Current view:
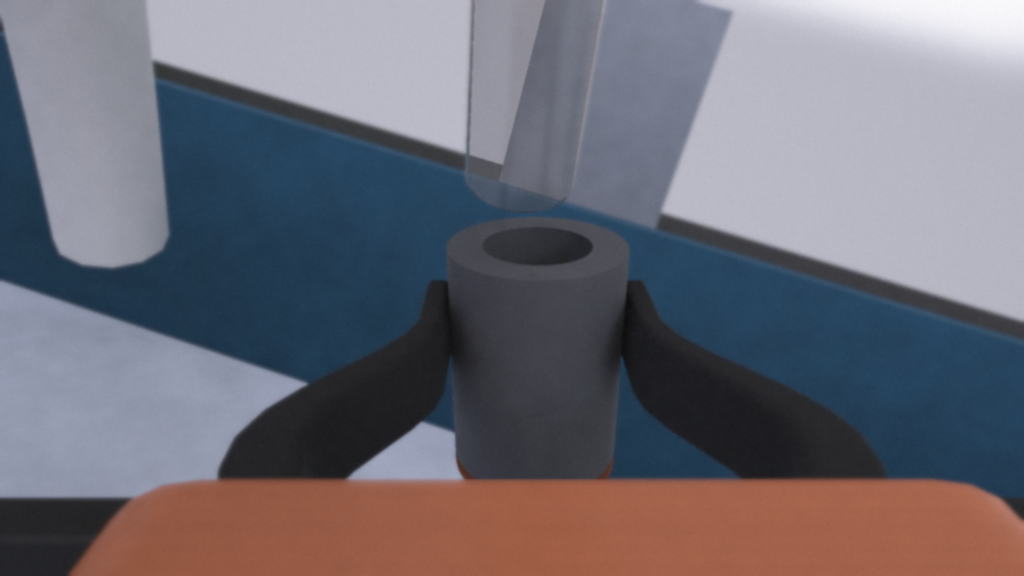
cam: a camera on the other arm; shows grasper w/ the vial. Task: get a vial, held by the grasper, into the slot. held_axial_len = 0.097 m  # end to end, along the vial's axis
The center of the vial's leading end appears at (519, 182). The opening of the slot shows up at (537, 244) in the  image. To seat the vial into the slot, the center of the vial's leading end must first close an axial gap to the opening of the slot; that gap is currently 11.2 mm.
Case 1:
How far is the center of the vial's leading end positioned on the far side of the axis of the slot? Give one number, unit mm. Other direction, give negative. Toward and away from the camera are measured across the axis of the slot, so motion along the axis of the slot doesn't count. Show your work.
Tip at (519, 182), slot at (537, 244)
Gap along the axis ≈ 11.2 mm
Pushed straight in, it lands at (518, 240)
Its miss has a component of 3.8 px farther from the camera
Scale that way ≈ 1.85 px/mm
Offset = 3.8 / 1.85 = 2.1 mm
Answer: 2.1
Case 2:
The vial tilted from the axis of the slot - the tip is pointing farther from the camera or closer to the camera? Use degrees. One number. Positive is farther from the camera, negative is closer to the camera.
21
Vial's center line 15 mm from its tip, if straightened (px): (519, 96)
